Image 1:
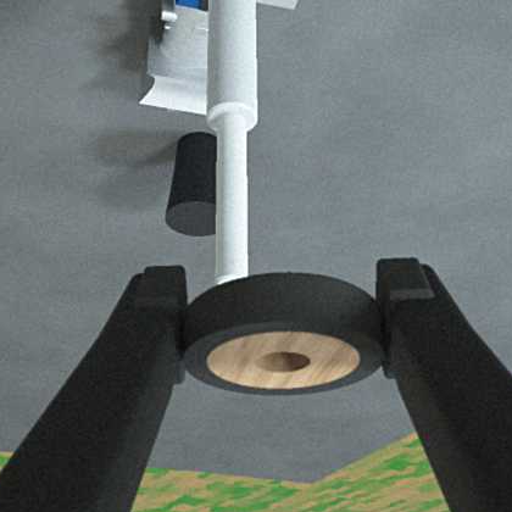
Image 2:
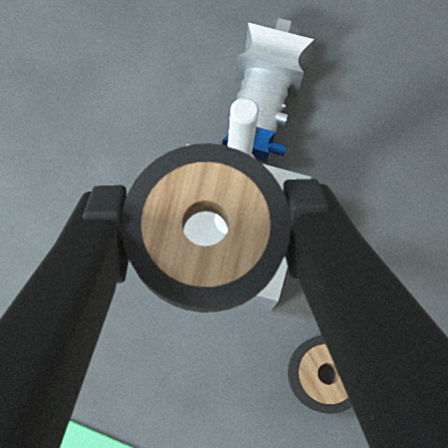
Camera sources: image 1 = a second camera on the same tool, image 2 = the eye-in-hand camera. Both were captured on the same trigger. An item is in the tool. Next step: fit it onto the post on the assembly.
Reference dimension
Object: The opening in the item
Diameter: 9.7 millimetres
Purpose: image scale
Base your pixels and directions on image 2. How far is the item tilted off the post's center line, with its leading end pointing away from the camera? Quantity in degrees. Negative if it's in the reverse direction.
0
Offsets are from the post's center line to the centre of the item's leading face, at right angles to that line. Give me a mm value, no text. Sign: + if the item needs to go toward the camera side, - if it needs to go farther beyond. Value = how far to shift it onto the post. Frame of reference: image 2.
-41.1
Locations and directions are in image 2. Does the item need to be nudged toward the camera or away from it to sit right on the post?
Away from it
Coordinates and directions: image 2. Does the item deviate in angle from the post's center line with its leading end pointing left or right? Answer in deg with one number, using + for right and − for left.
0
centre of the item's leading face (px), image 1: (281, 315)
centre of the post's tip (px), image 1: (231, 285)
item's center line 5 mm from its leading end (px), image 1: (282, 341)
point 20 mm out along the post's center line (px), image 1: (231, 363)
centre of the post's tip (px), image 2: (245, 109)
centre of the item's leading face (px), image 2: (205, 232)
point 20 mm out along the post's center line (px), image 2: (249, 77)
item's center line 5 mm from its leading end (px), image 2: (205, 227)
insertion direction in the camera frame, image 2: [0.07, 0.26, 0.96]
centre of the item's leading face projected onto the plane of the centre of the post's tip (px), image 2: (206, 256)
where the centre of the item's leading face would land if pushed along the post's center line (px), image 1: (278, 188)
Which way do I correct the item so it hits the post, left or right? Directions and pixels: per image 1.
left
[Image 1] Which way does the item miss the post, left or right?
right
